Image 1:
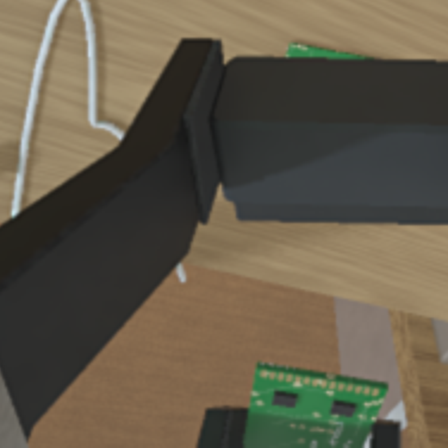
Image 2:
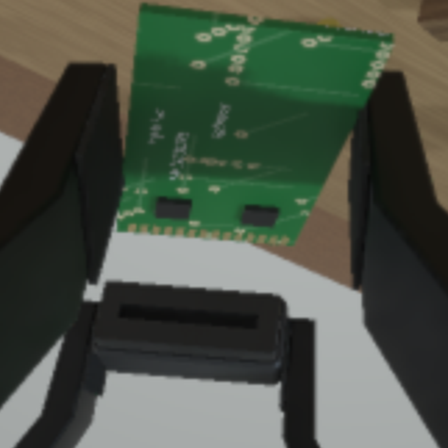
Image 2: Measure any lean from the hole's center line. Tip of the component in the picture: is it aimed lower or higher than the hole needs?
lower
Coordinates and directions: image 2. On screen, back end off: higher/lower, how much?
Higher, 3°
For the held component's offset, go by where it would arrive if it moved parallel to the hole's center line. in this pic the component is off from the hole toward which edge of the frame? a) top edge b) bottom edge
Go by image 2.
b
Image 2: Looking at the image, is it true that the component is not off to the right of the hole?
No
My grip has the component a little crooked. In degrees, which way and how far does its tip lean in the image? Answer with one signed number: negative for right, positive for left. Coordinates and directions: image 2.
10°
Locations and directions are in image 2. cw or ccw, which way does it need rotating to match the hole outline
cw
